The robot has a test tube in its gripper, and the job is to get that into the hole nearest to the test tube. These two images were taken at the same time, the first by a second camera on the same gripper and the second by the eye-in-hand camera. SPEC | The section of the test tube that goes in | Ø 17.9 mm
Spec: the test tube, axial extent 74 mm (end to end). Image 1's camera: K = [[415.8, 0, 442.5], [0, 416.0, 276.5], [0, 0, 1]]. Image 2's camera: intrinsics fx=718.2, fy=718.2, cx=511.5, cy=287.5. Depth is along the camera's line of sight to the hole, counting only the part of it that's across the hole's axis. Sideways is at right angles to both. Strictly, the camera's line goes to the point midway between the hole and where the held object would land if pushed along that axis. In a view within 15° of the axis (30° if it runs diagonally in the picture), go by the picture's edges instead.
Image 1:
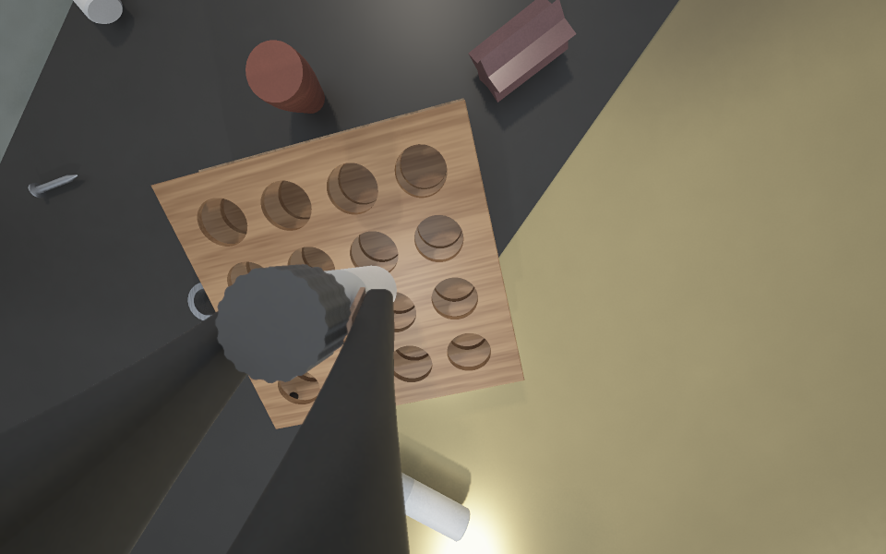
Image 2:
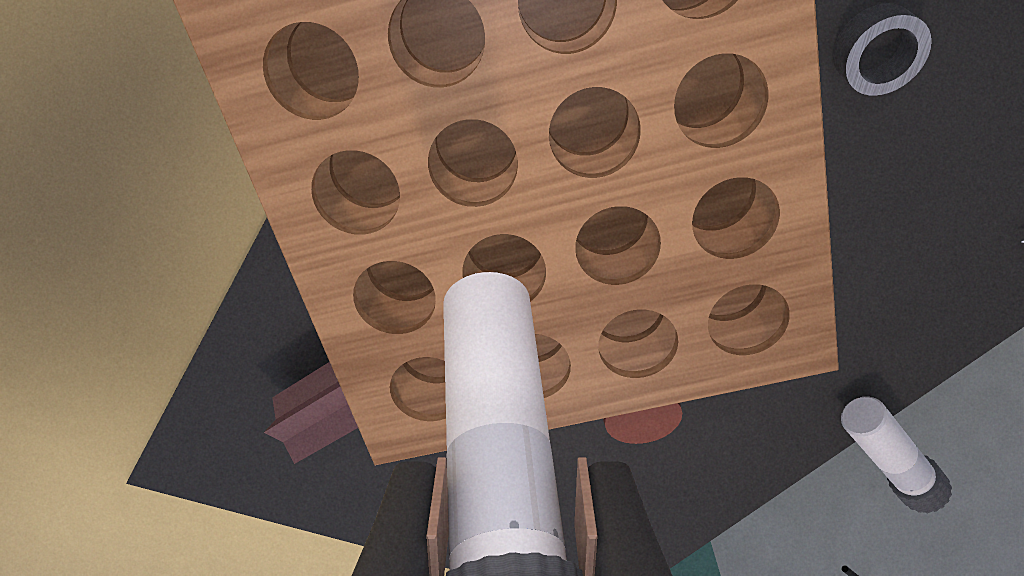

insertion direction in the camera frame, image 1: [0.01, -0.38, 0.92]
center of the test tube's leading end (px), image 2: [486, 299]
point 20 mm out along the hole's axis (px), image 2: [503, 312]
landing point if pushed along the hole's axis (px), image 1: [382, 266]
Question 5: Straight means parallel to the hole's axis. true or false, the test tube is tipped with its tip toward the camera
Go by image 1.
false
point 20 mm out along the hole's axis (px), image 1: [365, 272]
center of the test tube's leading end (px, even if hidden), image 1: [373, 289]
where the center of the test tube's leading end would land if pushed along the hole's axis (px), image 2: [489, 253]
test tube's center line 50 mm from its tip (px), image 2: [505, 526]
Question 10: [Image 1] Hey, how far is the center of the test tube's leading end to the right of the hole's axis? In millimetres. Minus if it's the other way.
5.3
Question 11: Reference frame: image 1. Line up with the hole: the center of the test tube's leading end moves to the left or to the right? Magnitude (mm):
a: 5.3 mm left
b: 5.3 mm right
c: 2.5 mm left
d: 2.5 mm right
a
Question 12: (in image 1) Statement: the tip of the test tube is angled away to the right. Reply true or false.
true
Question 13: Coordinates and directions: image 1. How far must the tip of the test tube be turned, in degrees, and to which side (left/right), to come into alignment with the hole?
12 degrees, left
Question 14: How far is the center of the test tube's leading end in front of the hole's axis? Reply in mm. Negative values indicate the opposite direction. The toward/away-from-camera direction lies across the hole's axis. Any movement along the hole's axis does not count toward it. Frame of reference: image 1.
-3.2
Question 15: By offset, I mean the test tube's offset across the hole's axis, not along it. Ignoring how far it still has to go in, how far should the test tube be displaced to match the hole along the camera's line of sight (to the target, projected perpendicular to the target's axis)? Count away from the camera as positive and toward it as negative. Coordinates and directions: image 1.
-3.2 mm
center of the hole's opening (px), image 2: [504, 272]
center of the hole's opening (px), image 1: [374, 254]
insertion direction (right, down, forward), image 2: [0.00, -0.44, 0.90]
